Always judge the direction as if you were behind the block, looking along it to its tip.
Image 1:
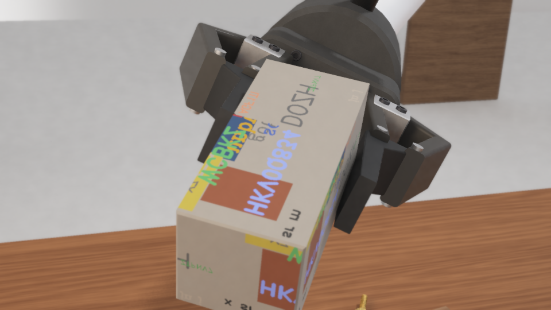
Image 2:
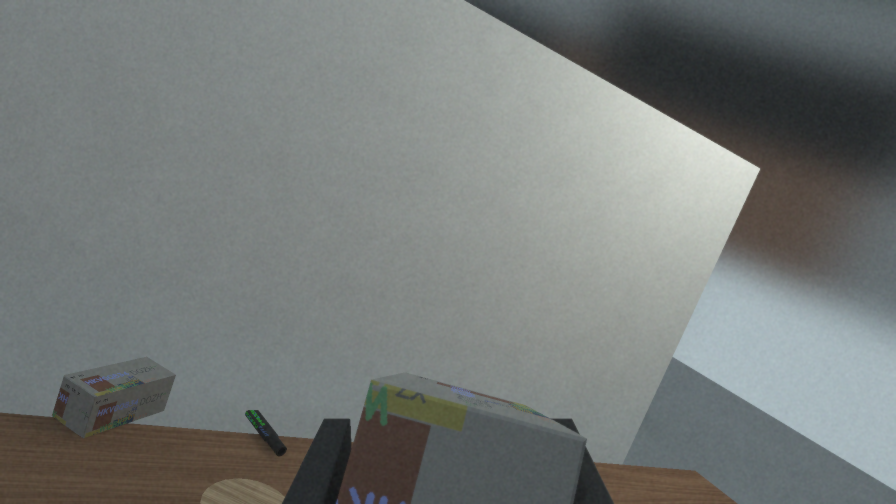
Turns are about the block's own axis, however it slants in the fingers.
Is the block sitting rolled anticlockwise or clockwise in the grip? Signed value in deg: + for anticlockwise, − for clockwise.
-15

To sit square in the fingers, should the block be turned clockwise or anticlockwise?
anticlockwise

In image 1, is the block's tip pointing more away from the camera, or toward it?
toward
